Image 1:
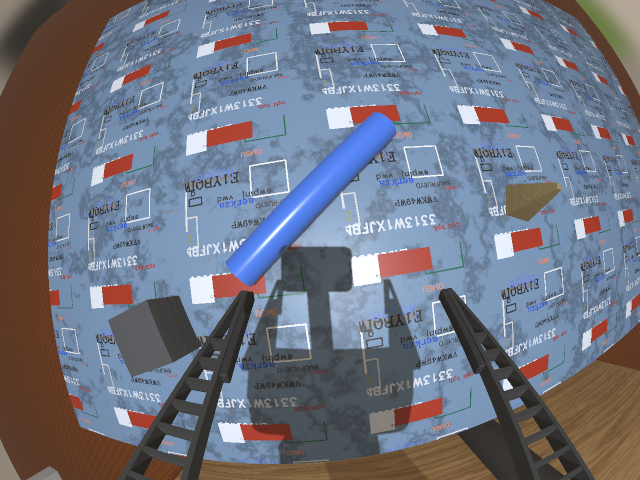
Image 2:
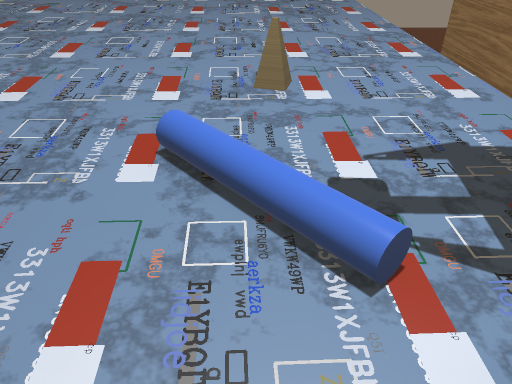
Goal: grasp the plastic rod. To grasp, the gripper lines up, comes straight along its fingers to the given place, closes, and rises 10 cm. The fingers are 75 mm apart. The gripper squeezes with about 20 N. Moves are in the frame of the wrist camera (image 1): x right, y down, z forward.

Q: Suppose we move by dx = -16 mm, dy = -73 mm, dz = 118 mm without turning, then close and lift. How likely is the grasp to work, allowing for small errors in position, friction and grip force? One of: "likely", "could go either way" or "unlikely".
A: unlikely
